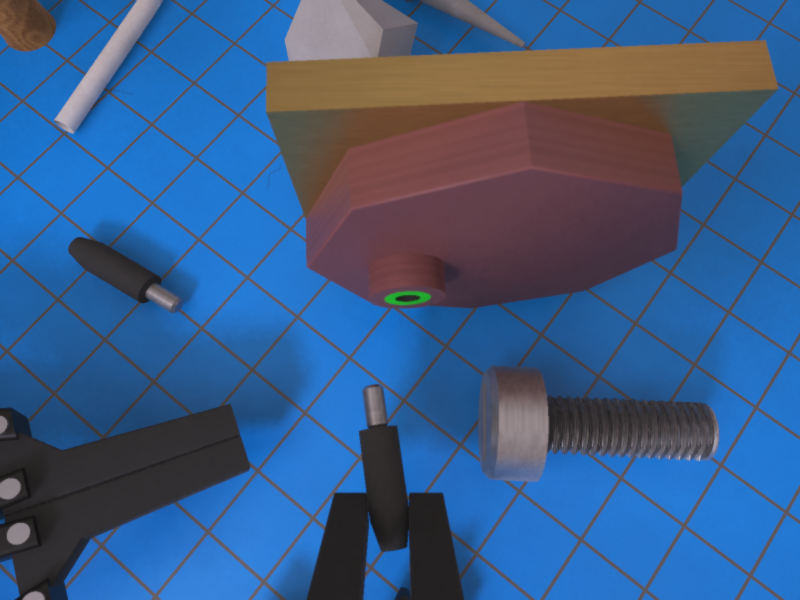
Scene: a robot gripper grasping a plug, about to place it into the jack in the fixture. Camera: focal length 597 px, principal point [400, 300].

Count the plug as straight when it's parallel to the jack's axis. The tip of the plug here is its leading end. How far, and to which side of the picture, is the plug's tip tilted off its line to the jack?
5° to the left
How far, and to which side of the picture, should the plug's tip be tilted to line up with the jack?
5° to the right
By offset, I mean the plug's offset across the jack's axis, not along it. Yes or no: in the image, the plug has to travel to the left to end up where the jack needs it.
No
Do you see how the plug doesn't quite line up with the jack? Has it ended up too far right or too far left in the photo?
It's ended up too far left.
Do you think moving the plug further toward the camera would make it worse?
No
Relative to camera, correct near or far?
Near
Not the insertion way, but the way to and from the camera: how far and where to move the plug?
16.2 mm closer to the camera
